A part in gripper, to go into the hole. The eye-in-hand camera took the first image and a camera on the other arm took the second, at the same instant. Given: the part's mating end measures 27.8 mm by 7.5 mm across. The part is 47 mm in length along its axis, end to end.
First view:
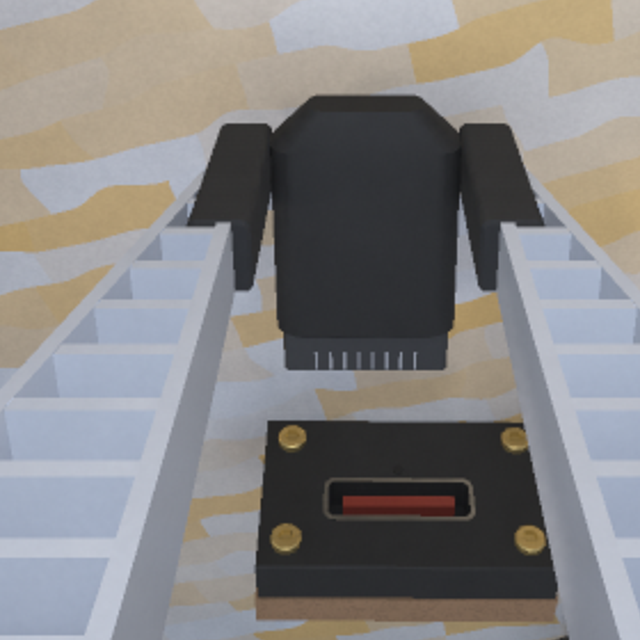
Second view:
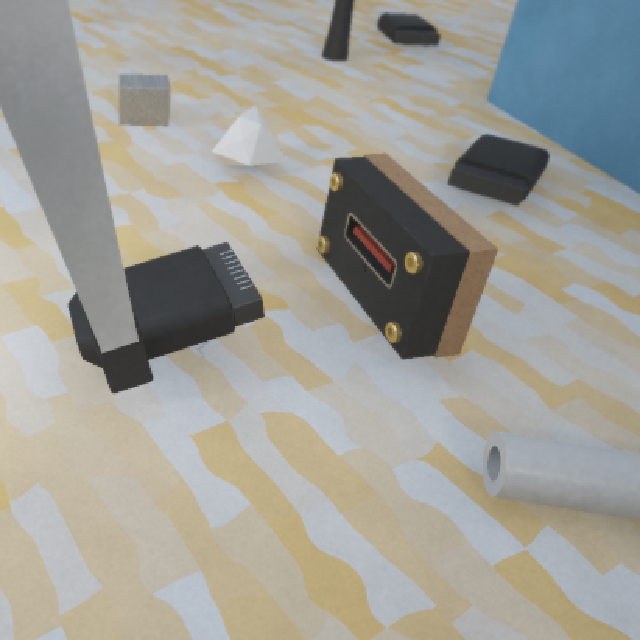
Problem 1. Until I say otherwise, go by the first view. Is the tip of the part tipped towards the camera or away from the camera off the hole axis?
Towards
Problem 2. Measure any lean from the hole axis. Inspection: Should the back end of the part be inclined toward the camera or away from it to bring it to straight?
The back end should be inclined 14° toward the camera.
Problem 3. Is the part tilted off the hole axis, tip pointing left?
No
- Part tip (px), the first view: x=365, y=358
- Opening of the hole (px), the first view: x=399, y=498
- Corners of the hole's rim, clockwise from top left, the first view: x=328, y=481, x=468, y=482, x=471, y=516, x=327, y=515
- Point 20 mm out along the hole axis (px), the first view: x=403, y=435
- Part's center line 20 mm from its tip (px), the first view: x=365, y=257
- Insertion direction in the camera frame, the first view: [-0.02, 0.79, 0.61]
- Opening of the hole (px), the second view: x=369, y=248
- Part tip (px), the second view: x=245, y=277
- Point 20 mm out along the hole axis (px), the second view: x=305, y=254
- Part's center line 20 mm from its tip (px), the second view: x=174, y=300
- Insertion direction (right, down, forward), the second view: [0.97, -0.09, 0.23]
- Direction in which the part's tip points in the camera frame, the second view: [0.95, -0.30, 0.11]
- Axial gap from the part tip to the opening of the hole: 40.6 mm
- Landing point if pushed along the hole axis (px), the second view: x=381, y=264
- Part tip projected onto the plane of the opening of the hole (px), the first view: x=361, y=496
